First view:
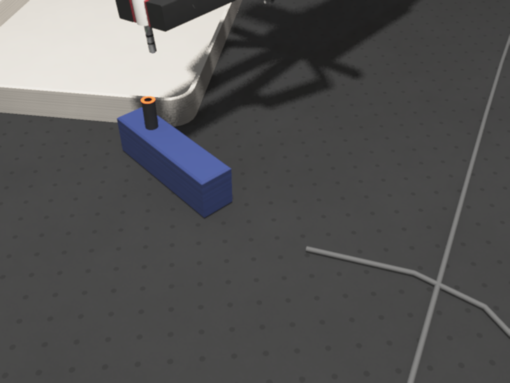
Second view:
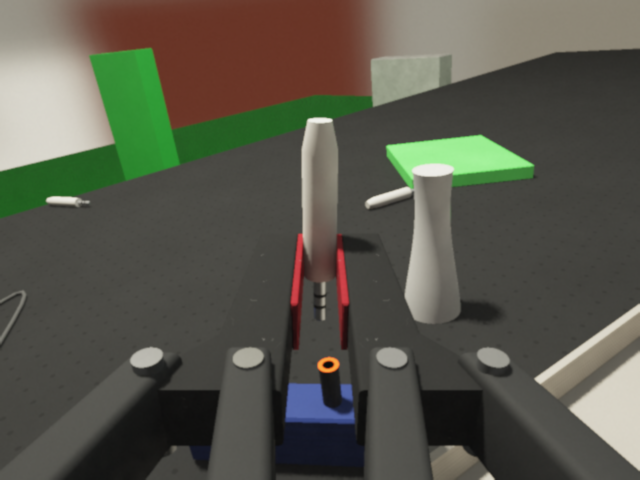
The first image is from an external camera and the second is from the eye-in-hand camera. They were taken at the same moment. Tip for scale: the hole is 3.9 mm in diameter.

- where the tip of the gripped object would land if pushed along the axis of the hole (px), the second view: [327, 378]
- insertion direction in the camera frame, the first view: [0.00, 0.75, 0.66]

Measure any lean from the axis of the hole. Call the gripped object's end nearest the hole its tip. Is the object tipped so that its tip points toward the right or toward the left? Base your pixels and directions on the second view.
Its tip points toward the left.
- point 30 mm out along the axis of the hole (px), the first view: [139, 39]

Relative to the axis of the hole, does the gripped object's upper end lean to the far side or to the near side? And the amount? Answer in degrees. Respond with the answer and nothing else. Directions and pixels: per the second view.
far side, 1 deg
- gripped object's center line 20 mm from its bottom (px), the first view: [144, 8]
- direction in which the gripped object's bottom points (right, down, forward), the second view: [0.00, 0.91, 0.41]
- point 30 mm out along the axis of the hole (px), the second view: [318, 282]
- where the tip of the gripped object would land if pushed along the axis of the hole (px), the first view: [158, 94]
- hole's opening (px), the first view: [148, 99]

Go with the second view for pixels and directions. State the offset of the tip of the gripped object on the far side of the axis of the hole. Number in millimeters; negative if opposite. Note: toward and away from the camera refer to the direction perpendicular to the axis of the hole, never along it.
-6.1

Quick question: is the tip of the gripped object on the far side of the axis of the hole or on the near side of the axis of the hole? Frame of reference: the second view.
near side
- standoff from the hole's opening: 21.9 mm
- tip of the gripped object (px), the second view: [319, 318]
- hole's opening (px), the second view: [328, 364]
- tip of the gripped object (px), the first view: [153, 52]
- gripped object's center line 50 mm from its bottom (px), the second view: [319, 138]

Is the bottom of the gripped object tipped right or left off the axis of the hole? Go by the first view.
right

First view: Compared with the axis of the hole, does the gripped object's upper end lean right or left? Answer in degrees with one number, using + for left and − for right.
+4
